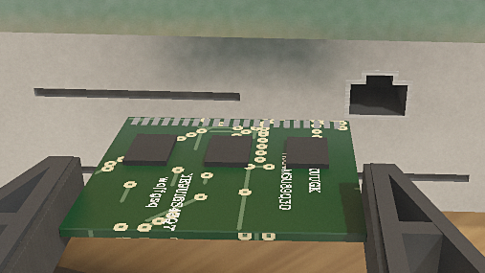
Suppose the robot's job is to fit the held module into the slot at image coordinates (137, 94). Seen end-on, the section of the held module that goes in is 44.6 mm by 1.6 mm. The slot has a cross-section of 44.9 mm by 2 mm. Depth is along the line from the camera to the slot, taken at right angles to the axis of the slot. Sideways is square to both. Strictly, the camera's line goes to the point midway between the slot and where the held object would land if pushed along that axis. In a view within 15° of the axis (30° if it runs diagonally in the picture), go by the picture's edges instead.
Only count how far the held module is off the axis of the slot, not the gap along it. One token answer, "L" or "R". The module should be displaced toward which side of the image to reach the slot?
L

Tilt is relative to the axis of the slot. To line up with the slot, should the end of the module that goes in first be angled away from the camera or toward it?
toward
